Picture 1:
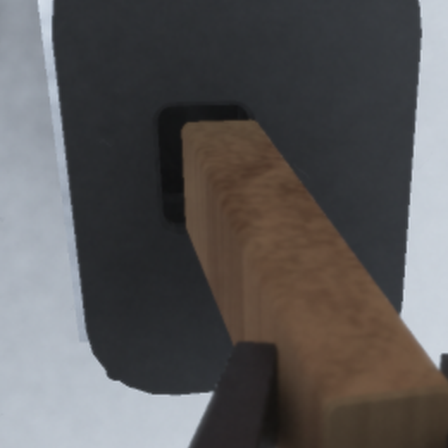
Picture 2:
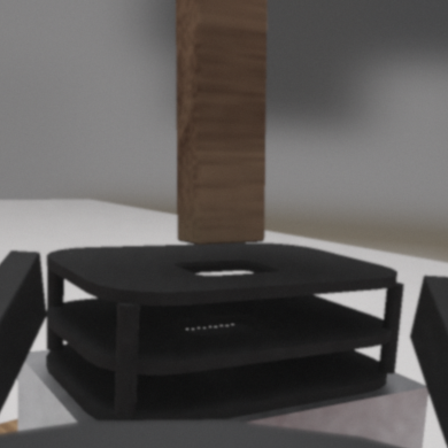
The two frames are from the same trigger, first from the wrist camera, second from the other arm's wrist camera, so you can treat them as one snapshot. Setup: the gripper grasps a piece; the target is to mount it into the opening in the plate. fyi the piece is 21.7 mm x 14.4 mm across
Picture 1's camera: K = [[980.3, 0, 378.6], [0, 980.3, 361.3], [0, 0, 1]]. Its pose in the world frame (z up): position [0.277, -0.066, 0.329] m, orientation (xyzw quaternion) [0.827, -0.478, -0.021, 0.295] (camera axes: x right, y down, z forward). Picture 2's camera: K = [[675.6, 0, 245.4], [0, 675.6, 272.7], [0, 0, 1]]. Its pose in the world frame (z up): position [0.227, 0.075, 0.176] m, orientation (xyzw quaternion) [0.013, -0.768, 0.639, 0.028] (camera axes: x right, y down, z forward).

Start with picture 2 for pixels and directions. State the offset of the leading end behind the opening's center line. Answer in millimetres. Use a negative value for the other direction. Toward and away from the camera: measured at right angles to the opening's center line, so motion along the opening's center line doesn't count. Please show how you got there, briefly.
Picture 2: leading end at (220, 241), opening at (226, 267)
Picture 1: leading end at (221, 176), opening at (206, 169)
Let g be the gap along the axis, d the offset away from picture 2's camera, and s the offset to the right in picture 2
s ≈ -2.0 mm
In picture 2 it looks 7.3 mm out along the axis: 0.98 g + 0.17 d = 7.3
In picture 1 it looks 2.4 mm across the axis (right is positive): 0.72 d - 0.69 s = 2.4
Solving: g = 7.2 mm, d = 1.4 mm
Answer: 1.4
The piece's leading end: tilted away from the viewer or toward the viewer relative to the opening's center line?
toward
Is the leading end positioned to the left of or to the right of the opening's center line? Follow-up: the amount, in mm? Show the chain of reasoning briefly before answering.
Leading end at (220, 241), opening at (226, 267)
Gap along the axis ≈ 7.1 mm
Pushed straight in, it lands at (219, 266)
Its miss has a component of 7.1 px to the left
Scale that way ≈ 3.51 px/mm
Offset = 7.1 / 3.51 = 2.0 mm
Answer: 2.0 mm left
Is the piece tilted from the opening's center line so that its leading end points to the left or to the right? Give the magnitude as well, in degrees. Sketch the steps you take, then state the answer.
Leading end at (220, 241)
50 mm back along its center line: (221, 59)
If it were straight, that would be at (230, 58)
The difference has a component of 9.3 px to the left
At about 3.67 px/mm, that's 9.3 / 3.67 = 2.5 mm
Its tail end leans asin(2.5 / 50) = 3° that way, so its leading end points to the right
Answer: 3° right
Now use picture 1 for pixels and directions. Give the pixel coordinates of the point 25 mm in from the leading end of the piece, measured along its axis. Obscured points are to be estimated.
(248, 225)
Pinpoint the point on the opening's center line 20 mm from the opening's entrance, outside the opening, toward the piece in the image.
(217, 208)
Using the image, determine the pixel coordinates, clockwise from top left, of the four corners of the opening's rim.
(156, 107), (249, 105), (251, 225), (164, 230)
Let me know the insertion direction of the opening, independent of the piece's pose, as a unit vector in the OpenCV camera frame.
[-0.25, -0.51, 0.82]
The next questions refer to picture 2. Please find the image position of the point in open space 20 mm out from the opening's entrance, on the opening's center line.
(230, 196)
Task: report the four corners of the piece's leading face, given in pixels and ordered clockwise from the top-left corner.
(178, 240), (239, 238), (263, 241), (199, 244)
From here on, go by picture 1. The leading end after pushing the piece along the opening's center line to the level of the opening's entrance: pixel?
(217, 164)
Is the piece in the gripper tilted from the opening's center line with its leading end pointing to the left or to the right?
left
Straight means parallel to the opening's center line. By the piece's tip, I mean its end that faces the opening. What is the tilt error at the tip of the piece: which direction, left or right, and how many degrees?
Left, 4°
